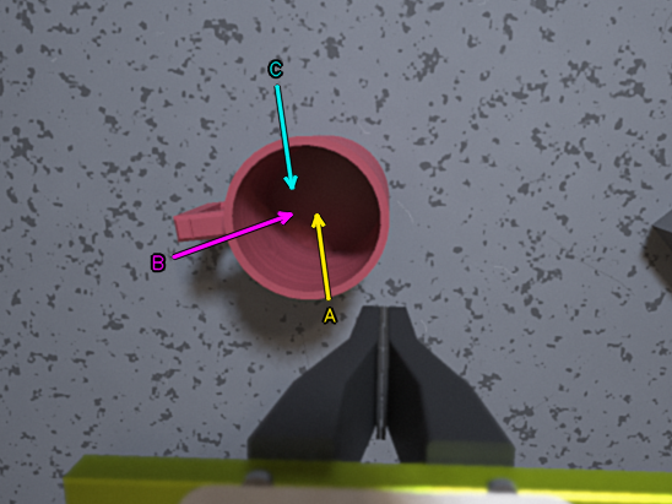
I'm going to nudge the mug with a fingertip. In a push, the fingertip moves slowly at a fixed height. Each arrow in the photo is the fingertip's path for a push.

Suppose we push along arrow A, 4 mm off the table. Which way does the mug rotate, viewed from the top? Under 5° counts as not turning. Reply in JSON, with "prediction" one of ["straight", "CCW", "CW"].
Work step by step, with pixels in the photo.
The push goes from (328, 298) to (317, 215).
In the photo, it goes mostly up.
The center of mass is at (308, 206). Projected to the push's height, it's at (316, 198).
The push's line passes through the center of mass.
Pushing up, through the center of mass, slides it with almost no turn.
Answer: {"prediction": "straight"}
